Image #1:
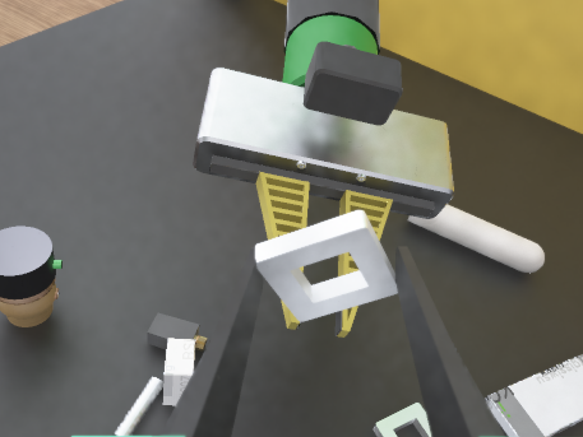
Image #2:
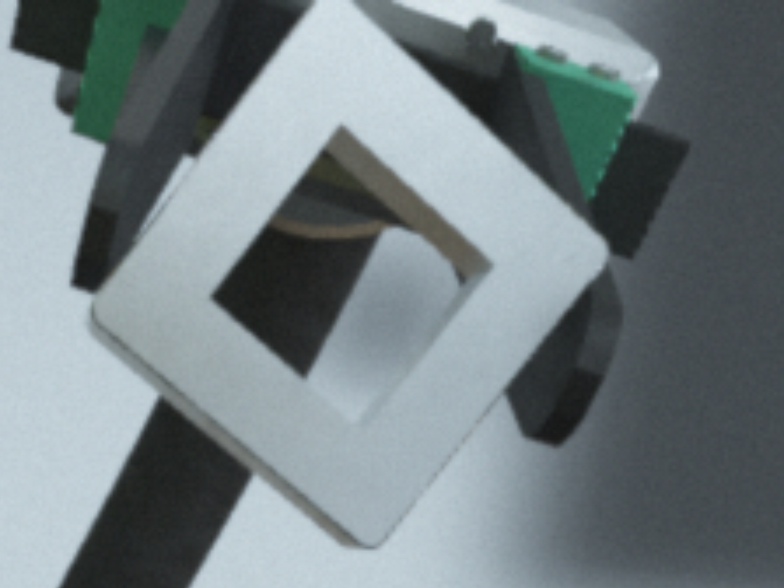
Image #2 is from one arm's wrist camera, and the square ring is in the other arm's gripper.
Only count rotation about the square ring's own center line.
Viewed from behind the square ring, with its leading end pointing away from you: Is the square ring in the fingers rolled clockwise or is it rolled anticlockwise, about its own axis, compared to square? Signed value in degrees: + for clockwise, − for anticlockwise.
-20.4

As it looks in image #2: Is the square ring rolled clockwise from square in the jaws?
yes

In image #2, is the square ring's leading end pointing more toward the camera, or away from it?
toward

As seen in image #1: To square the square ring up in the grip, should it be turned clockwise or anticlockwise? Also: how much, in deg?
20.4° clockwise
